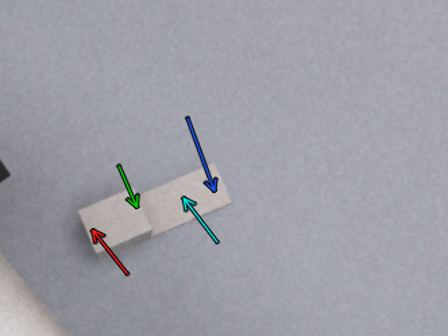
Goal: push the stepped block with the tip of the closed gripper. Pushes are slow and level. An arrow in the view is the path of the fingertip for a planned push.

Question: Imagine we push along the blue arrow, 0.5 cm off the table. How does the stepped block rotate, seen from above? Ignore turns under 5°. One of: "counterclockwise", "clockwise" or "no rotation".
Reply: clockwise
